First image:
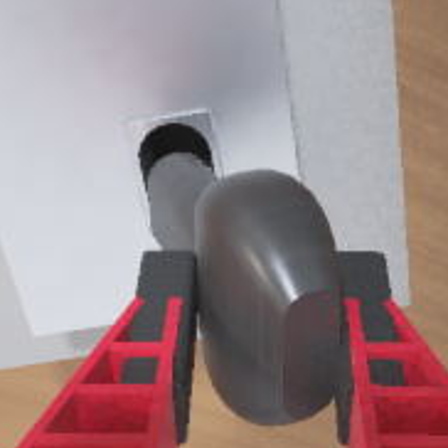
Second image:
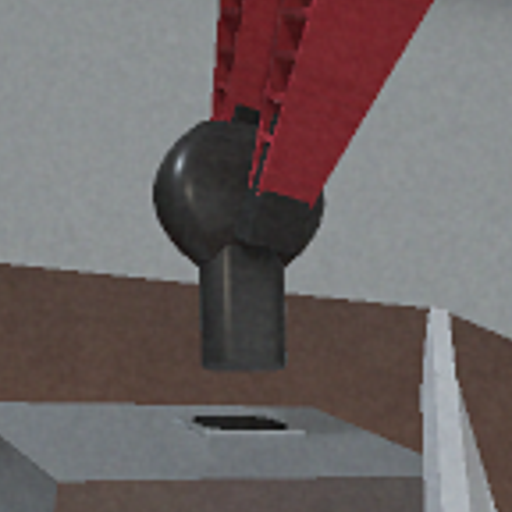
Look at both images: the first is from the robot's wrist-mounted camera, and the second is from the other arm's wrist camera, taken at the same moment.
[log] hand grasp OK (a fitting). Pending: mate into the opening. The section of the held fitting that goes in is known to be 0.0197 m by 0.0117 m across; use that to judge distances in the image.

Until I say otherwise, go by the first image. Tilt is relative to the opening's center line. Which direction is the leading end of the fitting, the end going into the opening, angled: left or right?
left
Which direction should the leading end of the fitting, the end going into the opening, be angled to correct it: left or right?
right
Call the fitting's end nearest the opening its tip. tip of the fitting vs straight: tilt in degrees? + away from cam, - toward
+3°
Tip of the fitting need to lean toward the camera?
Yes
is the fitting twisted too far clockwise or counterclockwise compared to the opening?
clockwise
